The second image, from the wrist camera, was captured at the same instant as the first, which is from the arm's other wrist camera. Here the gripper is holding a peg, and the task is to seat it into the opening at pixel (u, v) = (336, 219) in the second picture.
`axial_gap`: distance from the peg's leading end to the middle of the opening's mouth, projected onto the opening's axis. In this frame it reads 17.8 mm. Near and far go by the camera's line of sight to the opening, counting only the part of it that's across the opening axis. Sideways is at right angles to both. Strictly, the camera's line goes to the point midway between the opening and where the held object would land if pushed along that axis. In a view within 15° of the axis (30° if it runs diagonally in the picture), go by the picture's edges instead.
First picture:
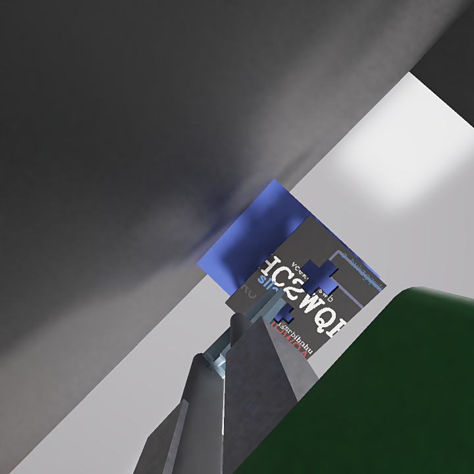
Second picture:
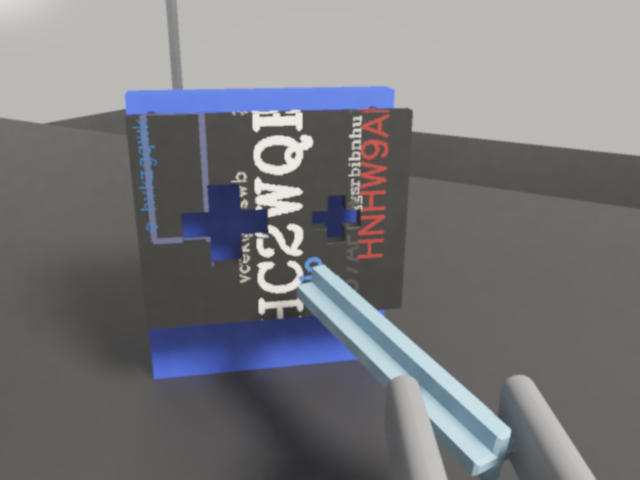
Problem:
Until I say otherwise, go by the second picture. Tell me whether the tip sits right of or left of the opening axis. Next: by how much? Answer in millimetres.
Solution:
Left, 16.1 mm
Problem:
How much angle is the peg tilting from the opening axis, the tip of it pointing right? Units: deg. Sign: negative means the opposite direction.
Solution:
-14
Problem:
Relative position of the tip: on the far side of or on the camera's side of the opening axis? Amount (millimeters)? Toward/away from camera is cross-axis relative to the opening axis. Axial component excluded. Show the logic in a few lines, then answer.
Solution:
The second picture: tip at (315, 284), opening at (336, 219)
The first picture: tip at (276, 295), opening at (282, 313)
Let g be the gap along the axis, d the offset away from the second picture's camera, and s the offset to the right in the second picture
s ≈ -16.1 mm
In the second picture it looks 13.6 mm out along the axis: 0.38 g + 0.92 d + 0.09 s = 13.6
In the first picture it looks -11.5 mm out along the axis: 0.31 g - 0.25 d + 0.92 s = -11.5
Solving: g = 17.9 mm, d = 9.0 mm
Answer: Far side, 9.0 mm
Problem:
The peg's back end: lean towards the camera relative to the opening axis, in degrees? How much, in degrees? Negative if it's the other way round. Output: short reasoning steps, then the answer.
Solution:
If it were straight, the peg would be seen about 27° from end-on
It's seen about 44° from end-on
Its back end leans 44 - 27 = 17° away from the camera, so its tip points towards the camera
Answer: -17
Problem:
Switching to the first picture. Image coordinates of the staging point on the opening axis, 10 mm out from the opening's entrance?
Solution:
(282, 318)
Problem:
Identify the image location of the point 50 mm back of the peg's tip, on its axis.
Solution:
(243, 332)
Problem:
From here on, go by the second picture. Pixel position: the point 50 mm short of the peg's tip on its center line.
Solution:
(413, 377)
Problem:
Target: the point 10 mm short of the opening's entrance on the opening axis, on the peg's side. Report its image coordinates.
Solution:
(342, 229)
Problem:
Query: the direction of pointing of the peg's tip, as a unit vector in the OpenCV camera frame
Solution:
[-0.51, -0.42, 0.75]
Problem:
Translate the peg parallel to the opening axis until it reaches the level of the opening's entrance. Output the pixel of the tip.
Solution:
(306, 263)
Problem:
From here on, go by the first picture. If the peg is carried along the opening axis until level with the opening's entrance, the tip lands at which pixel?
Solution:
(277, 289)
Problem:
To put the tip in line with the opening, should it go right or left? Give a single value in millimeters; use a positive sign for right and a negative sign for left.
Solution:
5.0
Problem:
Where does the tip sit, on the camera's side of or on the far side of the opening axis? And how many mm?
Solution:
Camera's side, 17.7 mm
